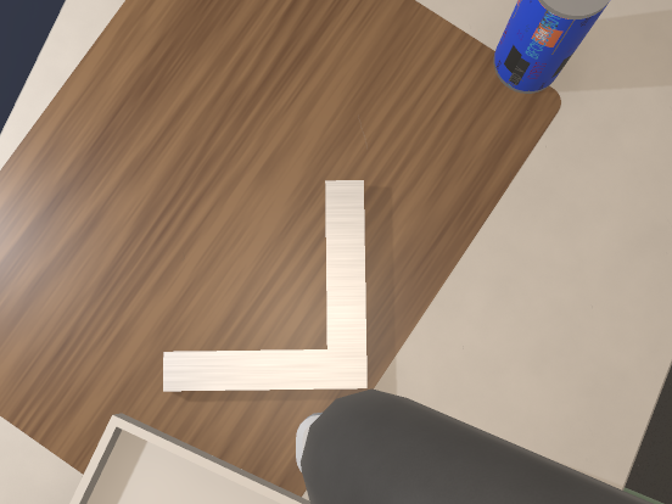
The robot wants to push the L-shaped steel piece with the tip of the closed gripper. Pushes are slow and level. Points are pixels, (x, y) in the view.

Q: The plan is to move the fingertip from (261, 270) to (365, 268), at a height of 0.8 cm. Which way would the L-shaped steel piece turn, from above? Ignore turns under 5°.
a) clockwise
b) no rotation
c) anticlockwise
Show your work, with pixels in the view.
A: In the view, it goes mostly right.
The center of mass is at (303, 321).
The push's line passes above the center of mass.
Pushing right, above the center of mass, turns it clockwise.
Answer: a
